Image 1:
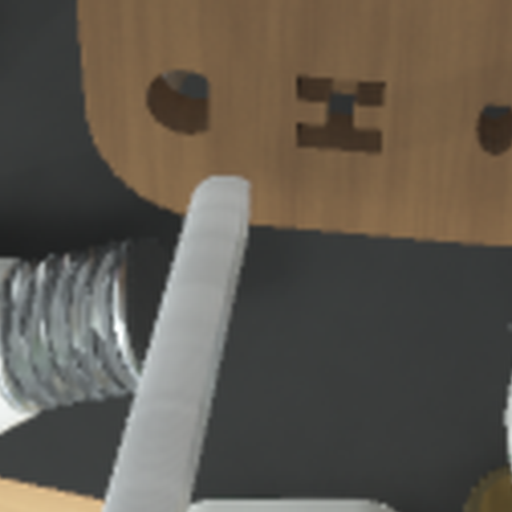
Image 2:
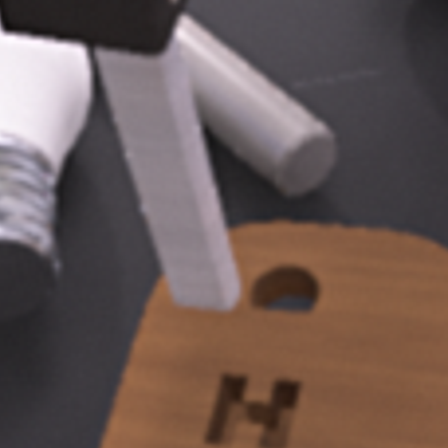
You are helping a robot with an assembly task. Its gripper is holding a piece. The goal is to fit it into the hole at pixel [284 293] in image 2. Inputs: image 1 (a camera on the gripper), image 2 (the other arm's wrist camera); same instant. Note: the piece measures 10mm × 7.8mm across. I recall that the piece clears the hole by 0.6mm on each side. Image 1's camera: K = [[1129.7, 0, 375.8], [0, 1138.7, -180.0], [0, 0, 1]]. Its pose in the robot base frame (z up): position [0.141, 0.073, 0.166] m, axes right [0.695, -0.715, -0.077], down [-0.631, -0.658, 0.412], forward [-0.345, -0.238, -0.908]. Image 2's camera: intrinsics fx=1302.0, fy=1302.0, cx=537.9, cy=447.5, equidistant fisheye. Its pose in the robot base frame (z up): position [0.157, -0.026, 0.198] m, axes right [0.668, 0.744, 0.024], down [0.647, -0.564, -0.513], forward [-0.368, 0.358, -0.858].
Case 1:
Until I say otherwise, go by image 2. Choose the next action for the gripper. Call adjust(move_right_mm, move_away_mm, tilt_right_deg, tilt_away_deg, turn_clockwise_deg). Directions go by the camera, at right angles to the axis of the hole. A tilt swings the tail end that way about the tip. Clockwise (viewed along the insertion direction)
adjust(11.3, 3.4, 0, 1, -2)
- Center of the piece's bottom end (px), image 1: (228, 202)
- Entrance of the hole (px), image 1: (184, 102)
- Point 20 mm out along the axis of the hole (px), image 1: (147, 205)
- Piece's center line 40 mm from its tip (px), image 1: (161, 478)
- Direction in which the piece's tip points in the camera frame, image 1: [0.06, -0.41, 0.91]
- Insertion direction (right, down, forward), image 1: [0.08, -0.41, 0.91]
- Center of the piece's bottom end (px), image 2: (207, 293)
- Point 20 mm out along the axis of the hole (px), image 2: (266, 207)
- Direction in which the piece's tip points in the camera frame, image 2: [-0.03, 0.49, 0.87]
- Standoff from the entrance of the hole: 9 mm
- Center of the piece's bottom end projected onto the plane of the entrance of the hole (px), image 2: (217, 329)
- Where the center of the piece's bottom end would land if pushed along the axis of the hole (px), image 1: (241, 157)

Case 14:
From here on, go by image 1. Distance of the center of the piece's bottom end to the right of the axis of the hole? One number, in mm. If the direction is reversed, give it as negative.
10

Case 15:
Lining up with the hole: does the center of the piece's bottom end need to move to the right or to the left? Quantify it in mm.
Left, 10 mm

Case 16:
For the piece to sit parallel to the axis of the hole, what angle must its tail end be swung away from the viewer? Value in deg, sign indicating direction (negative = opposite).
1
